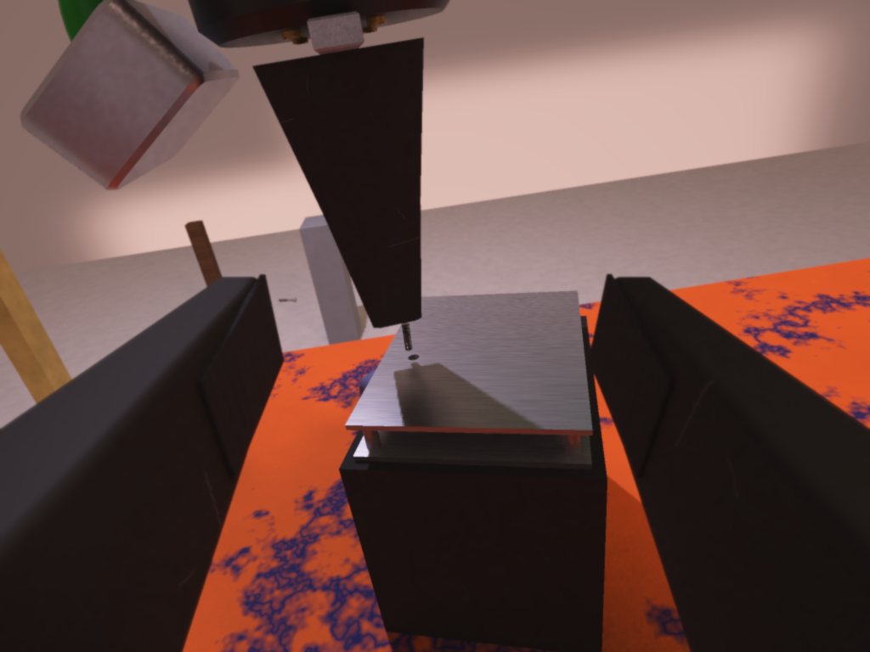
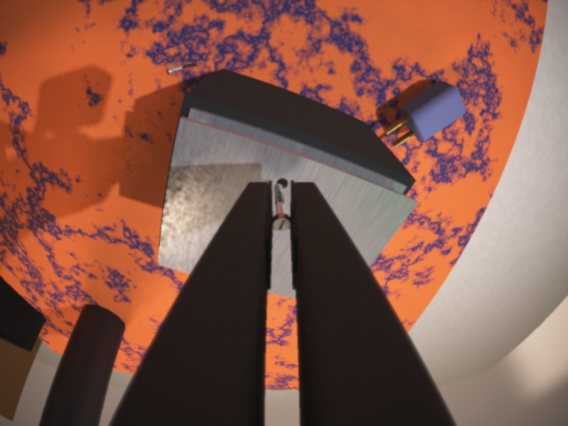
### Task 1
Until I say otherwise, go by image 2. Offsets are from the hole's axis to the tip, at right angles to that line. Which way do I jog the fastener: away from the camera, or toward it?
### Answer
away

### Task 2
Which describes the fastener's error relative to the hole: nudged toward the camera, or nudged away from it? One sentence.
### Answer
It's nudged toward the camera.

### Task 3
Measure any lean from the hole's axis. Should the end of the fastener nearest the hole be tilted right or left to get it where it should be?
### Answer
right

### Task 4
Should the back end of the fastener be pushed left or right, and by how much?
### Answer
Left, 2°

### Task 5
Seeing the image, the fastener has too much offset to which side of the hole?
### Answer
The left

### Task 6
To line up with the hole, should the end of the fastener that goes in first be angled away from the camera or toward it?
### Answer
away

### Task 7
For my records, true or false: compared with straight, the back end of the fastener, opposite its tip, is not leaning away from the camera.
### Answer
False

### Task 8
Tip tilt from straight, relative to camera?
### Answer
2° toward the camera.
